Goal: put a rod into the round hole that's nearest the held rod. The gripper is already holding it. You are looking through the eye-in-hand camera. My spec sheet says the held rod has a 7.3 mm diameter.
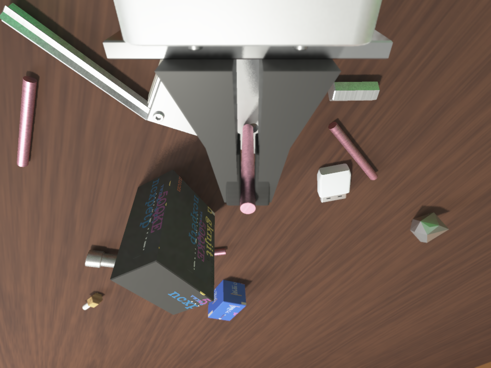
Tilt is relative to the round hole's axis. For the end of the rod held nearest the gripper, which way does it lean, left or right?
left

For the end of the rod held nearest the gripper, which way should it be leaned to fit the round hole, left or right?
right

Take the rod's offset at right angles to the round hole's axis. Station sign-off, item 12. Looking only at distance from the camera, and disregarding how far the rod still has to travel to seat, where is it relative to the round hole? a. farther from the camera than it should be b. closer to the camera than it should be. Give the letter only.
b

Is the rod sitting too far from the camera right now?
No

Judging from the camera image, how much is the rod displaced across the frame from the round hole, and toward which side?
3.3 mm toward the left

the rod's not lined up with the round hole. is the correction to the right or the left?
to the right

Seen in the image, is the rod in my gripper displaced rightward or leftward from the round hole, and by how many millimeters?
Leftward, 3.3 mm

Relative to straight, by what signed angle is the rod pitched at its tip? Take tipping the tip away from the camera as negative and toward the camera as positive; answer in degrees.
-9°

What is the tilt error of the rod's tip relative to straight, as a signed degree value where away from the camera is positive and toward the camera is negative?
+9°
